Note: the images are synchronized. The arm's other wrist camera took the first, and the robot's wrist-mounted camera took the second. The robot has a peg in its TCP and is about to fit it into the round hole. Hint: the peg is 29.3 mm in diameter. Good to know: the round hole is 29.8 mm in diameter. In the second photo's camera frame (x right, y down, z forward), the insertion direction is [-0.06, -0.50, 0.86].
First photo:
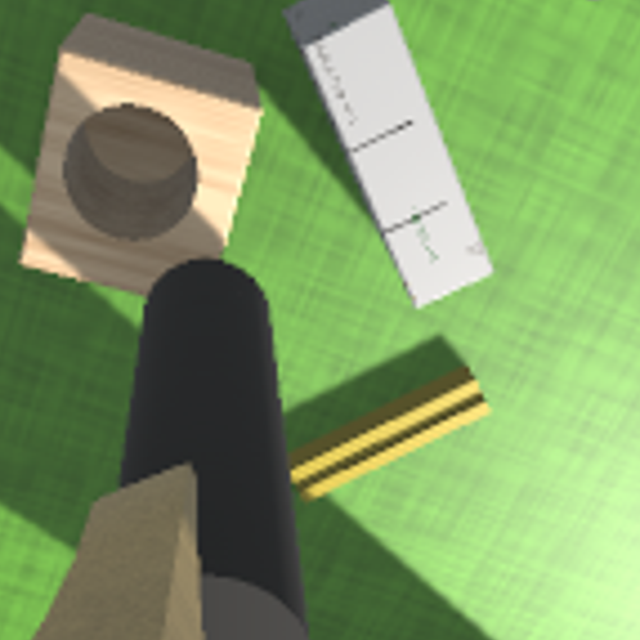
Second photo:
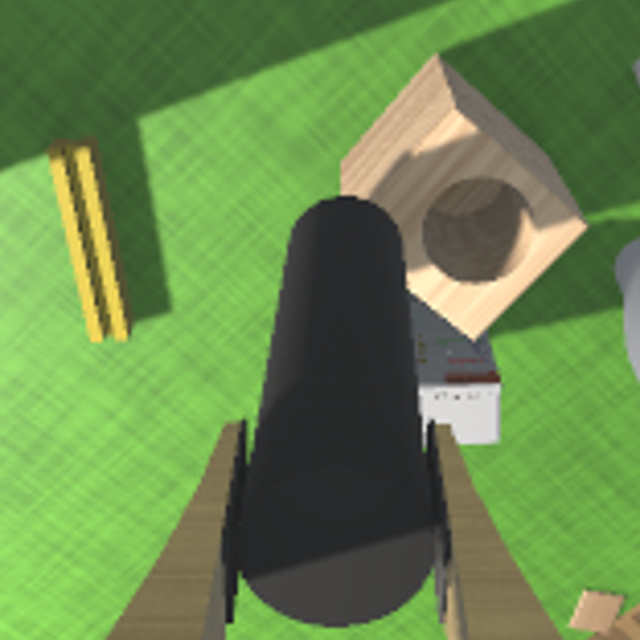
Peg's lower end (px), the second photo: [345, 251]
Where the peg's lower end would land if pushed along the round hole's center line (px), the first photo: [206, 307]
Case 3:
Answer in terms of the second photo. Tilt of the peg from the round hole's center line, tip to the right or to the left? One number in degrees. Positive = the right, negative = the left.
1
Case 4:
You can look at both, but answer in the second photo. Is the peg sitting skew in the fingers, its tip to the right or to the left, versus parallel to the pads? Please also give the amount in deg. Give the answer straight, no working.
Right, 1°
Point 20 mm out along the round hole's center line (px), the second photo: [488, 260]
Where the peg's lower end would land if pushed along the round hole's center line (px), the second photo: [345, 238]
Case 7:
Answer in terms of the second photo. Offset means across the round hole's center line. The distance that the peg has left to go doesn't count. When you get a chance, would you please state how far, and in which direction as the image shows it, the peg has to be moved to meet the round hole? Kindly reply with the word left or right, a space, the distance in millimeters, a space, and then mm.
right 34.5 mm
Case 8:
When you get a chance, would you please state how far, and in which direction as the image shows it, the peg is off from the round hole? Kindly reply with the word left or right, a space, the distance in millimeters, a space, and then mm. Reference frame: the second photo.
left 34.5 mm
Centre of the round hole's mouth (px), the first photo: [131, 174]
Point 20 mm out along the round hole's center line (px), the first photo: [126, 197]
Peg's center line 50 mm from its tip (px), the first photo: [205, 416]
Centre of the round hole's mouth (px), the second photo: [478, 232]
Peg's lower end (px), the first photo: [207, 320]
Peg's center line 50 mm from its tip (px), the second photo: [343, 334]
